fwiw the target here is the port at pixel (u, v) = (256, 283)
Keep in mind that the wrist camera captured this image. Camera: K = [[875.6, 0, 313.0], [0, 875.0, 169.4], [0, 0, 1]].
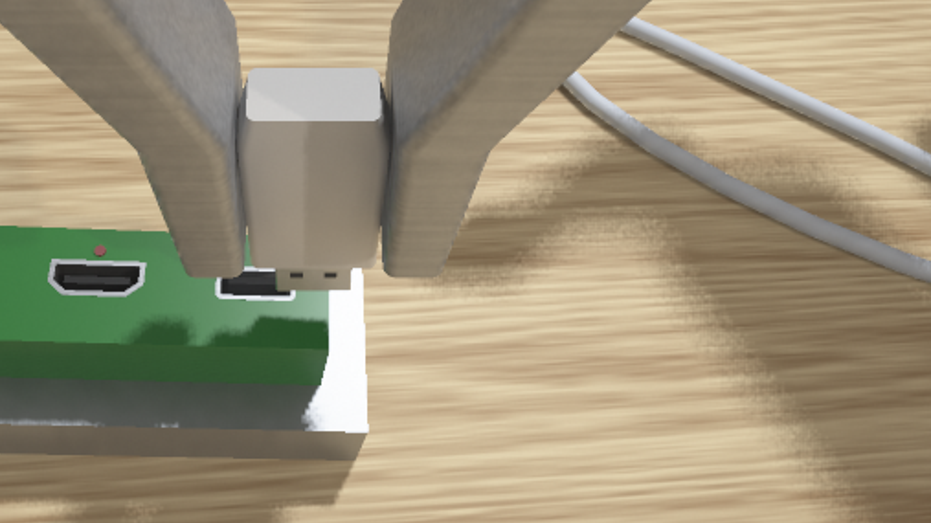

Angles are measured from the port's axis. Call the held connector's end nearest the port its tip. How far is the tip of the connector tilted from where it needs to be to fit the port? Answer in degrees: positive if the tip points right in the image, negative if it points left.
+5°

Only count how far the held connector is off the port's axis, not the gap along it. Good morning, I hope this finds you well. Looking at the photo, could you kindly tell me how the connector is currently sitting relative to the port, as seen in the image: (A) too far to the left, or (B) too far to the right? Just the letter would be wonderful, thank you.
B

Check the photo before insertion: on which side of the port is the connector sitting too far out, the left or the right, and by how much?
The right, 10 mm

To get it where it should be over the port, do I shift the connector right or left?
left

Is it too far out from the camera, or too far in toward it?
Too far in toward the camera, 3 mm.

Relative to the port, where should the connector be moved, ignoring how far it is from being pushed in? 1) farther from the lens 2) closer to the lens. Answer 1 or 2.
1
